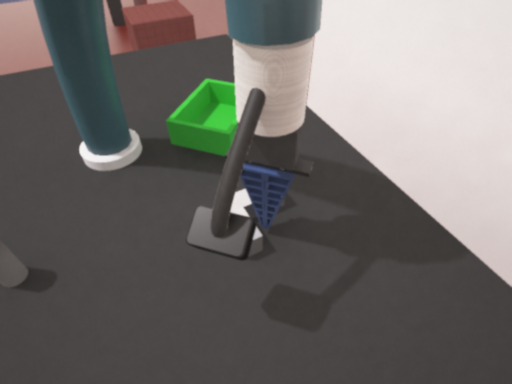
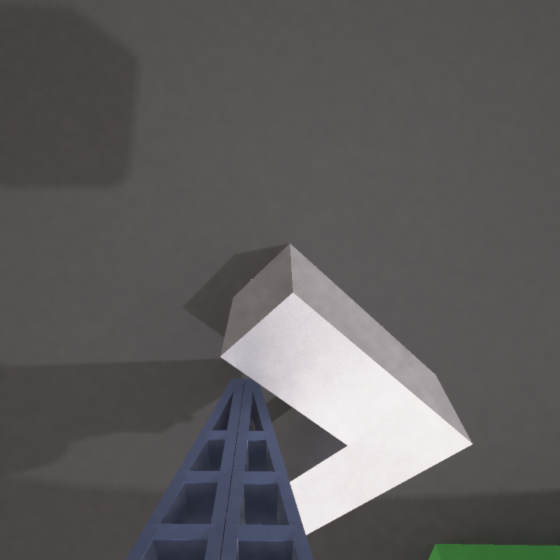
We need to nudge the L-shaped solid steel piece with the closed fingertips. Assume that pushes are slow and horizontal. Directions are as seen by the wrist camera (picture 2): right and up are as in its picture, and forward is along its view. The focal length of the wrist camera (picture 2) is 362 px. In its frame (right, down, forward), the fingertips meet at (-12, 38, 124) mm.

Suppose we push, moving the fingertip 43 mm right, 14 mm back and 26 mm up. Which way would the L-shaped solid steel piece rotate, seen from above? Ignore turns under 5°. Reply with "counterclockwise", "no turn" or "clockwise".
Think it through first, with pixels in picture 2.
The push goes from (245, 391) to (382, 320).
In picture 2, it goes mostly right.
The center of mass is at (325, 416). Projected to the push's height, it's at (324, 409).
The push's line passes above the center of mass.
Pushing right, above the center of mass, turns it clockwise.
Answer: clockwise
